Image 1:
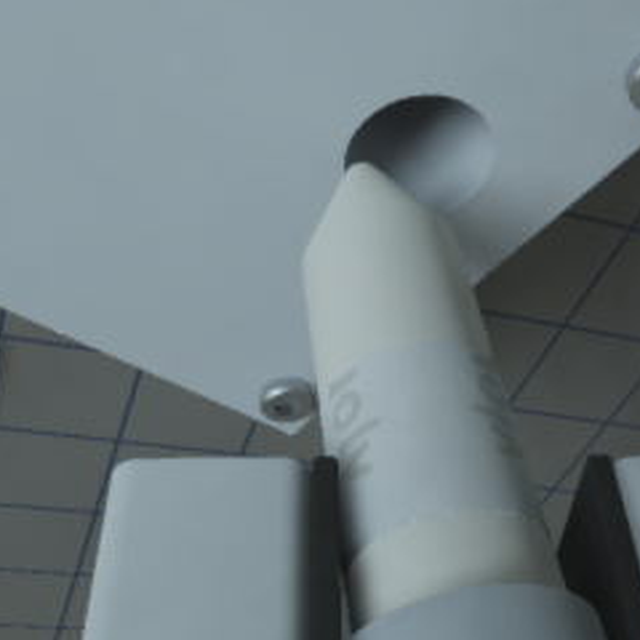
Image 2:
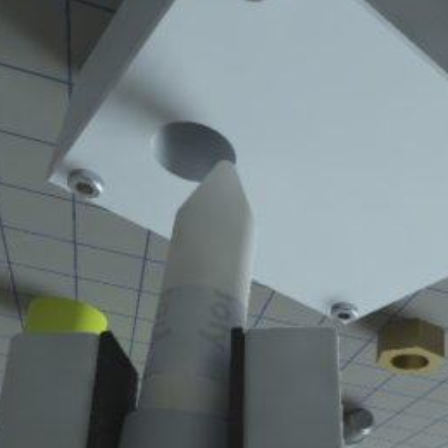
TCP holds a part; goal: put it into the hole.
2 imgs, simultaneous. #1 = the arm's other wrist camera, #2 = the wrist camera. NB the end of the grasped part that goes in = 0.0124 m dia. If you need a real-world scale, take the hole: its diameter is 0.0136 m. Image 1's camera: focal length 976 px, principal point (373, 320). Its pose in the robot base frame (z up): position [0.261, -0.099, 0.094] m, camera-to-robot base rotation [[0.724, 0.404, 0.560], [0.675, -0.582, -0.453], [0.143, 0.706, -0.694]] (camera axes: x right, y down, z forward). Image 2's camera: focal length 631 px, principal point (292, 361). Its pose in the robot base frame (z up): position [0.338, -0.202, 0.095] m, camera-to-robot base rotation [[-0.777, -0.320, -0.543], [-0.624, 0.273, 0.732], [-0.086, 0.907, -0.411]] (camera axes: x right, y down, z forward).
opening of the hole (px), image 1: (419, 161)
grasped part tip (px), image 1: (361, 177)
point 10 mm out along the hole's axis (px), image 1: (441, 234)
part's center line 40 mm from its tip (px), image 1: (455, 600)
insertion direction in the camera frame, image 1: [-0.14, -0.71, 0.69]
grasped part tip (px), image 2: (226, 167)
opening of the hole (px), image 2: (193, 153)
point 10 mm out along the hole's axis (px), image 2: (183, 204)
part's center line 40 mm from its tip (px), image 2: (186, 405)
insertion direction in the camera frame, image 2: [0.09, -0.91, 0.41]
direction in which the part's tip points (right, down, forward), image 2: [0.09, -0.91, 0.41]
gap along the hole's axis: 2.3 mm
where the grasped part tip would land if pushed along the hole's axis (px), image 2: (228, 156)
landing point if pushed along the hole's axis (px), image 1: (358, 162)
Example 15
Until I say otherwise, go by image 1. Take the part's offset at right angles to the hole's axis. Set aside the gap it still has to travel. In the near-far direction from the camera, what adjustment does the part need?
Move it farther from the camera.
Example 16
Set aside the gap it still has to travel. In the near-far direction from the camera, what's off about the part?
It's too near the camera.
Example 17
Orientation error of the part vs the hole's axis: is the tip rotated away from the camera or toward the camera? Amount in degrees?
0.0 deg
